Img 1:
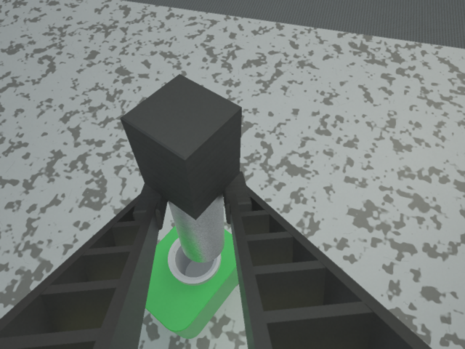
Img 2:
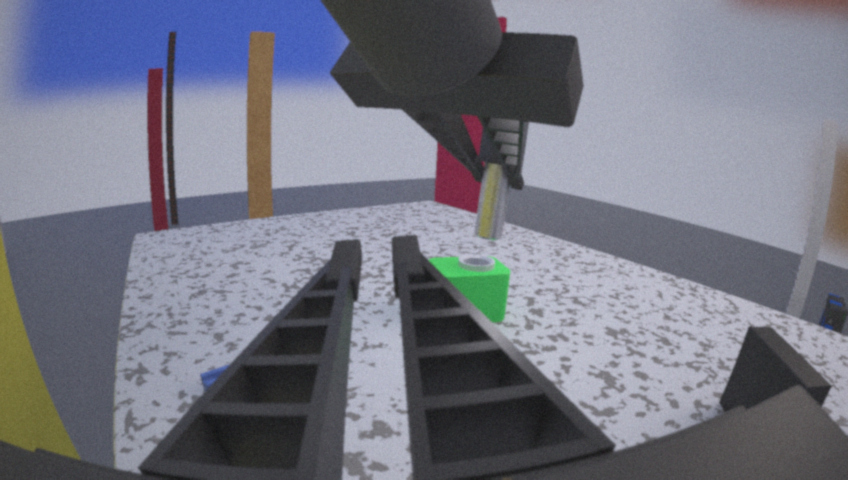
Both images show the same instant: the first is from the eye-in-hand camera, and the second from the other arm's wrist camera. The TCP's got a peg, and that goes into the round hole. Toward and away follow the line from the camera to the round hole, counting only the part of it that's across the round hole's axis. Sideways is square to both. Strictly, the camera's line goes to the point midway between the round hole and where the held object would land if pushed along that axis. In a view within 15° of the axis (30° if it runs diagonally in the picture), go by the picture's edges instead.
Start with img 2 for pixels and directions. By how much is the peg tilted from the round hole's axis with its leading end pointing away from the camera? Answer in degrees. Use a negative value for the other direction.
-3.1

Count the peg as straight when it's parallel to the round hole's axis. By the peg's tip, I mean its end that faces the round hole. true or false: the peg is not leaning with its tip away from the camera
true

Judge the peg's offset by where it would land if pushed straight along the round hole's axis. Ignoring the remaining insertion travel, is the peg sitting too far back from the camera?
No.
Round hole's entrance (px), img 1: [194, 256]
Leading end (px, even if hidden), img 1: [203, 243]
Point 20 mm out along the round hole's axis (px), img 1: [188, 244]
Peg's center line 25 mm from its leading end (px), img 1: [199, 220]
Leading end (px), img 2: [487, 237]
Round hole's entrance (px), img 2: [476, 259]
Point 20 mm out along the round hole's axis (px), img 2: [478, 236]
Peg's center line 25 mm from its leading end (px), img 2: [492, 205]
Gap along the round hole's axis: 20.4 mm
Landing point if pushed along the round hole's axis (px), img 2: [485, 261]
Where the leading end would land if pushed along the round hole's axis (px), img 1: [207, 255]
